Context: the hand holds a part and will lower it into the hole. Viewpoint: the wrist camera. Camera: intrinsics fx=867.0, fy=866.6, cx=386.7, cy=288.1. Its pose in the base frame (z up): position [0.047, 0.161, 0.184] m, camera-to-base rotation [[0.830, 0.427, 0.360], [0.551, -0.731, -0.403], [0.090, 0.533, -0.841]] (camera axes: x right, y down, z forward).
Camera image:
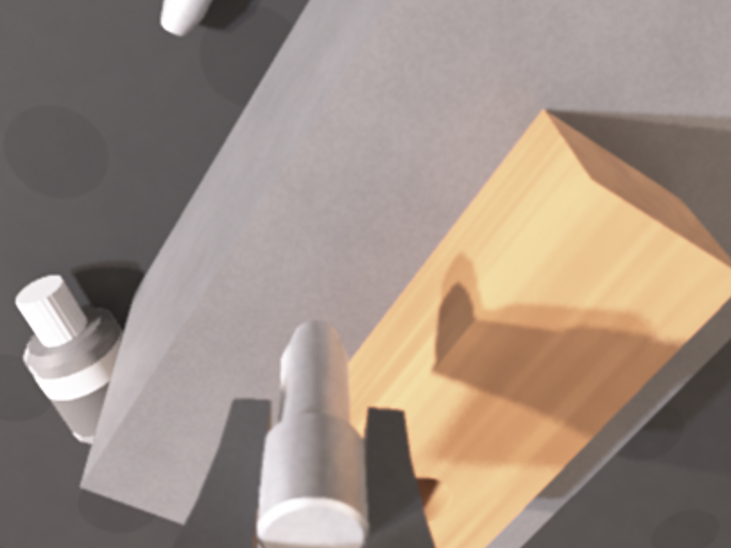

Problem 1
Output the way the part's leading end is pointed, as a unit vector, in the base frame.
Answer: [-0.01, 0.07, -1.00]
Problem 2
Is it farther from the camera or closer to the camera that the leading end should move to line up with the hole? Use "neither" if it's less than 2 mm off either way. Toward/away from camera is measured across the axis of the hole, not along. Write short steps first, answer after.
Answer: Leading end at [315, 336], hole at [420, 500]
Gap along the axis ≈ 2.8 mm
Pushed straight in, it lands at [315, 324]
Its miss has a component of 186.1 px closer to the camera
Scale that way ≈ 5.36 px/mm
Offset = 186.1 / 5.36 = 34.7 mm
=> farther
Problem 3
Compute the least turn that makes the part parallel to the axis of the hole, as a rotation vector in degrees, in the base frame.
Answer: [-4, -1, 0]
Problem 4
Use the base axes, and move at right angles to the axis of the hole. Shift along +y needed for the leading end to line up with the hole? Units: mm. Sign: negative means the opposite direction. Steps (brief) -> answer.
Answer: Move right ≈ 11.9 mm, along [0.79, 0.62, 0.00]
Move farther from the camera ≈ 34.7 mm, along [0.62, -0.79, 0.00]
y: 11.9 × 0.62 + 34.7 × -0.79 = -20.0 mm
=> -20.0
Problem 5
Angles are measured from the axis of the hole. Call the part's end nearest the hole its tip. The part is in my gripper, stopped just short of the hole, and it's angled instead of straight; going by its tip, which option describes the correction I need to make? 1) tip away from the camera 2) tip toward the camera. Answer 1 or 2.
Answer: 1
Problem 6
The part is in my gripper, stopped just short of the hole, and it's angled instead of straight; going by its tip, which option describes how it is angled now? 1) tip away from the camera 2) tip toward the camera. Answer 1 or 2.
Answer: 2
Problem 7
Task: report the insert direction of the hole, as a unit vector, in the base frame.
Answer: [0.00, 0.00, -1.00]
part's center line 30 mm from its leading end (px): [313, 525]
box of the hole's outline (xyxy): [388, 477, 452, 522]
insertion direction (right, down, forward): [-0.09, -0.53, 0.84]
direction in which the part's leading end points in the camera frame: [-0.06, -0.59, 0.81]
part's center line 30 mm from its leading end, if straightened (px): [322, 511]
